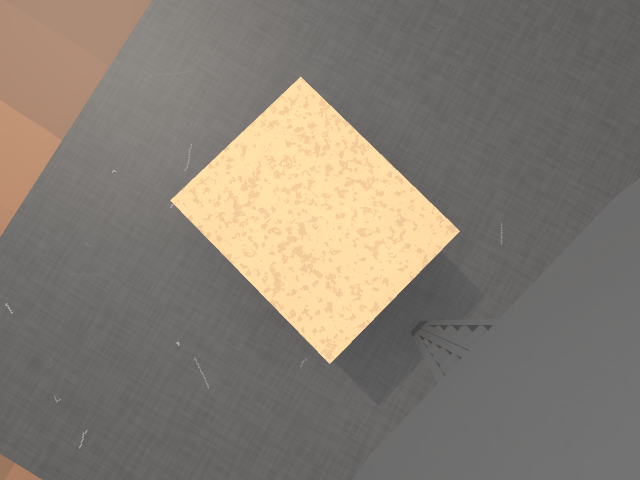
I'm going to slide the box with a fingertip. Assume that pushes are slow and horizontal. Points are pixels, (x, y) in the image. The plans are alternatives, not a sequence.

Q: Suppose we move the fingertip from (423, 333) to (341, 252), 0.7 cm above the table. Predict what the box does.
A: It slides along with almost no turn.

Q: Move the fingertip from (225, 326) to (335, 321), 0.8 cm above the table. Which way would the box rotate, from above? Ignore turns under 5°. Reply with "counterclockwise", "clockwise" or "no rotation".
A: counterclockwise

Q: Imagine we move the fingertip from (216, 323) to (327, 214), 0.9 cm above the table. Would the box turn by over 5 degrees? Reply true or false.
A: false

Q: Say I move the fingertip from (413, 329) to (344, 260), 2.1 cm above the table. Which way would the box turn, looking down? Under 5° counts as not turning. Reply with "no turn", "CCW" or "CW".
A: no turn

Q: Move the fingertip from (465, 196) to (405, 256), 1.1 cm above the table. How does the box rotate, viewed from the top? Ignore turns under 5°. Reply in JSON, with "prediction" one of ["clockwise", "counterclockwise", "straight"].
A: {"prediction": "clockwise"}

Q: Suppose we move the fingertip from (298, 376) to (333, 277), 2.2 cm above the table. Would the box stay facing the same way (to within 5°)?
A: No

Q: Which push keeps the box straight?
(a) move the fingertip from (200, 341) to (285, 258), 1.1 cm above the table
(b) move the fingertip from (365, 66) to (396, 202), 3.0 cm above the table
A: (a)

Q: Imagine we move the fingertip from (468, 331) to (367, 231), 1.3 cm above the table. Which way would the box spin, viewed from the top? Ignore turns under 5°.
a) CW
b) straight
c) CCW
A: c

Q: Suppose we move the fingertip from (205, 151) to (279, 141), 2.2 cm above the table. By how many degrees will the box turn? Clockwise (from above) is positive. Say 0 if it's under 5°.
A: 14

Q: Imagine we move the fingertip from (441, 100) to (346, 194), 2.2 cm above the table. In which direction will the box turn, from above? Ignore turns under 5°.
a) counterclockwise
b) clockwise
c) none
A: c

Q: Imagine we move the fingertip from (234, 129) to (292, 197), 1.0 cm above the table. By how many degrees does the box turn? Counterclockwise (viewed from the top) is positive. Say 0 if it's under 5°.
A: 0

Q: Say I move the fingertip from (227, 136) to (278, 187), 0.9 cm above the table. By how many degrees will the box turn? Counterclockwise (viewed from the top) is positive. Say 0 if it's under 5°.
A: 0
